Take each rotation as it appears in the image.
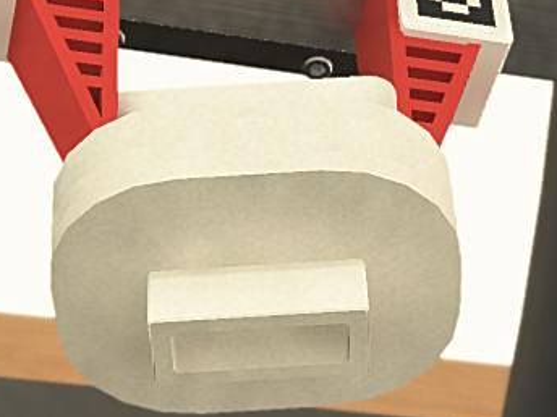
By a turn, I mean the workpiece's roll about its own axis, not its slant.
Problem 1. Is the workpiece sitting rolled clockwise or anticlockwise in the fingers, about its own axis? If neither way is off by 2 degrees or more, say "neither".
Anticlockwise
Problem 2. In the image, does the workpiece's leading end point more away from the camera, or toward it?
Toward
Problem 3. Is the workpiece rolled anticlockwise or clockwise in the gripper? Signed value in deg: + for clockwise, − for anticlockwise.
-15
